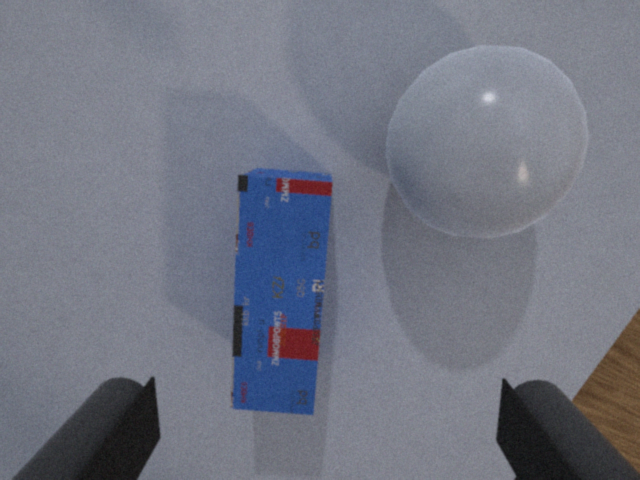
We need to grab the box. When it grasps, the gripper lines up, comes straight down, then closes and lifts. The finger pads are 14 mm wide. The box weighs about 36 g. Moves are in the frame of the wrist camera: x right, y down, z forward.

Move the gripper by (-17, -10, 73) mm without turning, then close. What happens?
The fingers miss it, and close on air.

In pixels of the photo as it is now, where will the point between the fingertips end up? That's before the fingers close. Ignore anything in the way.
(279, 305)

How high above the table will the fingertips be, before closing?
49 mm
